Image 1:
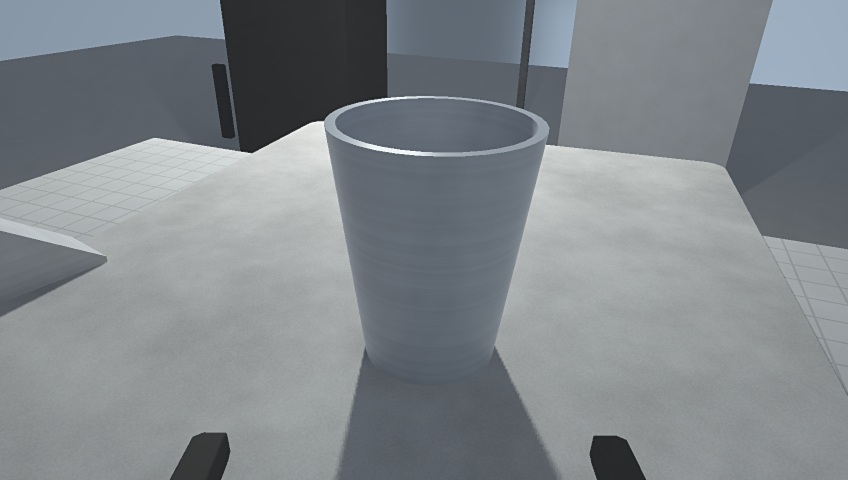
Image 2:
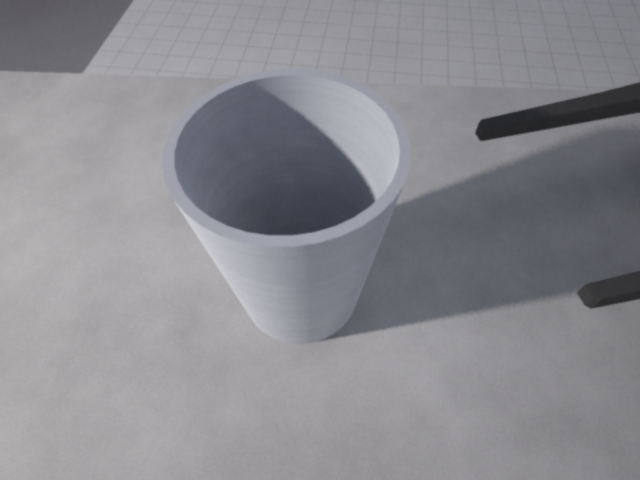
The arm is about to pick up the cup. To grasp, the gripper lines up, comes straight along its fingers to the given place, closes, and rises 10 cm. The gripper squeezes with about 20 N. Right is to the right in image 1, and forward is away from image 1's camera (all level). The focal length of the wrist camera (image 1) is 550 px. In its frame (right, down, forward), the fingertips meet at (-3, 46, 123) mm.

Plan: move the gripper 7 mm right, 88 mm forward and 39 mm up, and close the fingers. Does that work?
Yes

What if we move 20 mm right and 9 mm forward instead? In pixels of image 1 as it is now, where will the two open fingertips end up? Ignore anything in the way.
(325, 415) and (664, 418)
